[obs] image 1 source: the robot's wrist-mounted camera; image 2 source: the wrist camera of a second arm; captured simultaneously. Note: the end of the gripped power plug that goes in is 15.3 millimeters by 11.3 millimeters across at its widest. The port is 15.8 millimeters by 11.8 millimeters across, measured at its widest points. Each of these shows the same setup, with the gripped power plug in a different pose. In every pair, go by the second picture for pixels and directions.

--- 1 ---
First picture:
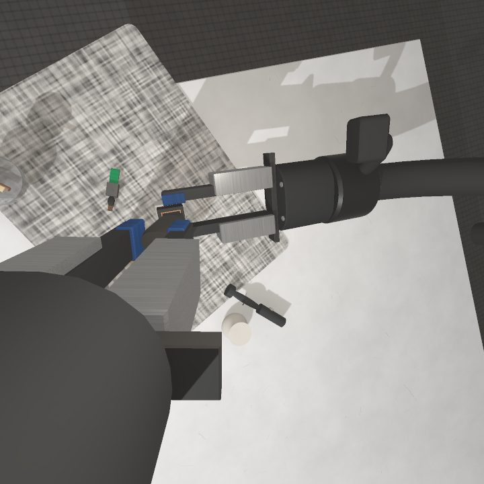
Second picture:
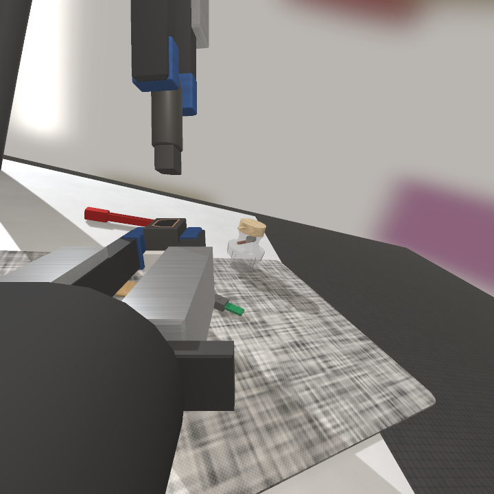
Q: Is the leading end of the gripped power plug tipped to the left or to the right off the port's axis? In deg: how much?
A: 6° left
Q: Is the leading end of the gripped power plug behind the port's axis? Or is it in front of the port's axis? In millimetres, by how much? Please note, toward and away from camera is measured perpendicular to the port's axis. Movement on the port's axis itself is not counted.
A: 2.2 mm in front
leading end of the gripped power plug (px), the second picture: (167, 171)

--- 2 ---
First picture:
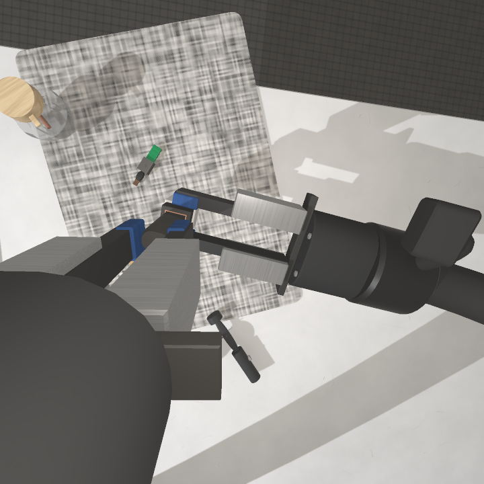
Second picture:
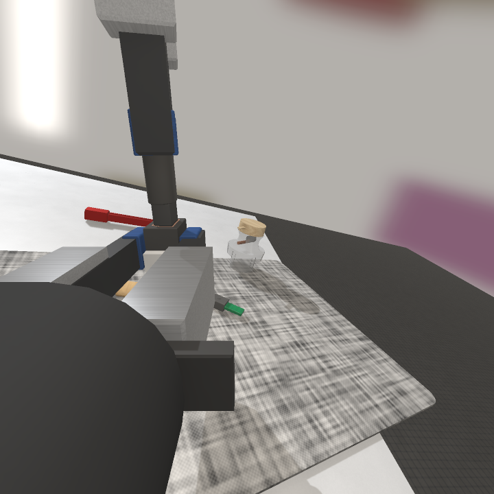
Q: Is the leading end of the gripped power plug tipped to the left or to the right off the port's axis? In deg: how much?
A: 0°
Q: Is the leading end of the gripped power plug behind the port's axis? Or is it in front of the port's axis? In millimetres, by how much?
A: 0.1 mm in front
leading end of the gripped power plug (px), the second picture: (165, 222)
